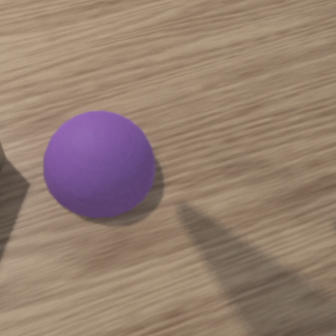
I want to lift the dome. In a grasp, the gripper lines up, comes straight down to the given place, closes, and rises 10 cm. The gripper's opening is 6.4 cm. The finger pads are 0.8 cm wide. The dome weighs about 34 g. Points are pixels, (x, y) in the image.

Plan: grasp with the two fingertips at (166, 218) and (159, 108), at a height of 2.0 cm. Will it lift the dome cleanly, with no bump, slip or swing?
No
